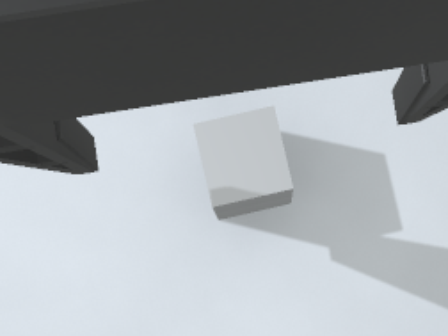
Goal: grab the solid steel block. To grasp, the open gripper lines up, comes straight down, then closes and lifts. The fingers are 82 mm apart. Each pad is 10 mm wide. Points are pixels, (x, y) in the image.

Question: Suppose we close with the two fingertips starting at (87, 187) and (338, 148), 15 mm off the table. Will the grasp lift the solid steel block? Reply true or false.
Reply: true
